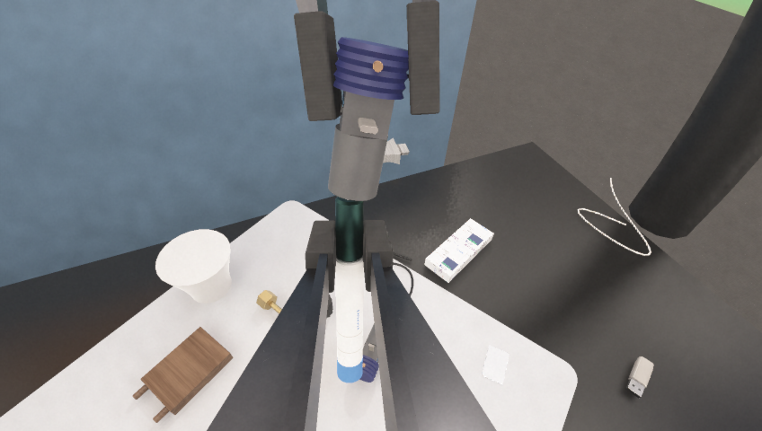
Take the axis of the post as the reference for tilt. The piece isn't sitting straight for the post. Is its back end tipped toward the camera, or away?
Toward

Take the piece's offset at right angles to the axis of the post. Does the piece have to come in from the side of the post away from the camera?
No

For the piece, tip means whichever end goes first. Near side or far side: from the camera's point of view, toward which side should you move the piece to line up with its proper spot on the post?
Far side

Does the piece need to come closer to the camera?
No.

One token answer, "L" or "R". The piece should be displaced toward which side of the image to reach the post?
L

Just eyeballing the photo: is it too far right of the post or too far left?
It's too far right.

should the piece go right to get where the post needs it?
no

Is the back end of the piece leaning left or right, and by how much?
Right, 8.3°

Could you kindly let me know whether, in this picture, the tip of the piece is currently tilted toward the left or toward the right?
The tip is tilted toward the left.
